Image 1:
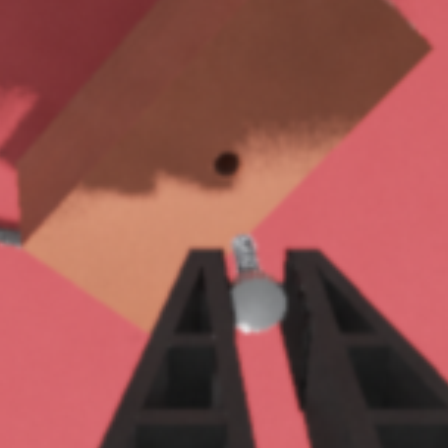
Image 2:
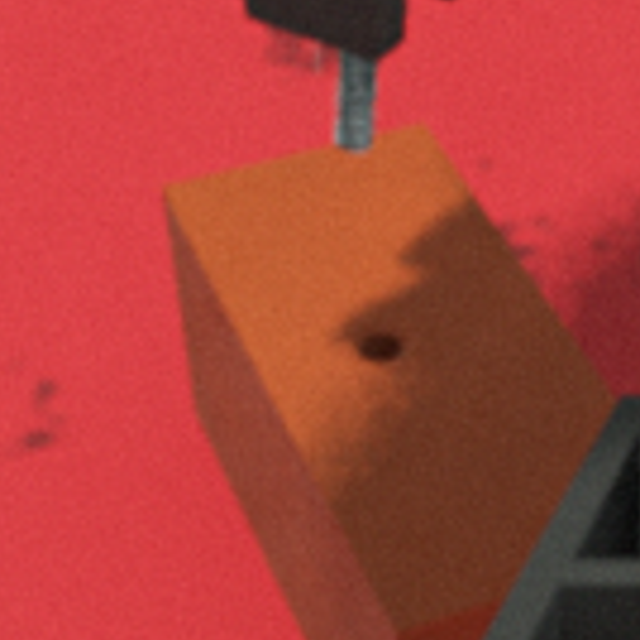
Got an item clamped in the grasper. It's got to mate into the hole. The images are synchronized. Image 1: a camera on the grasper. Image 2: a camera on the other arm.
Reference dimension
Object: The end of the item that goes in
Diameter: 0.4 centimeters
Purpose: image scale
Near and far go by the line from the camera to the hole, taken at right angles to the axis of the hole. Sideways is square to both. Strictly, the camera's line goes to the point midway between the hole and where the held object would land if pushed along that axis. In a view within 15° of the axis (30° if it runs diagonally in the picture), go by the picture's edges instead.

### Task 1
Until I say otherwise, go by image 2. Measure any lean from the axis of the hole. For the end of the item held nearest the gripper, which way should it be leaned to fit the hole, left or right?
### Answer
left

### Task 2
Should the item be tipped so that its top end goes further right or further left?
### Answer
left

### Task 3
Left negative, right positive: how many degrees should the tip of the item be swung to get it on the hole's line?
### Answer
7°

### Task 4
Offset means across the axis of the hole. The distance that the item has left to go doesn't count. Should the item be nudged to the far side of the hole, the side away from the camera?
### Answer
No

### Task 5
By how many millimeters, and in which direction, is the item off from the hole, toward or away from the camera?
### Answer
2.7 mm away from the camera

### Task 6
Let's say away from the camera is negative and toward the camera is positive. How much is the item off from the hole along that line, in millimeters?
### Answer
-2.7 mm

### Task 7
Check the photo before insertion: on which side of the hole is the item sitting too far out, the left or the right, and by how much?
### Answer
The left, 1.3 mm

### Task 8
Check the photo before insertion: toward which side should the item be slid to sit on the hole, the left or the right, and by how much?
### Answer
The right, 1.3 mm
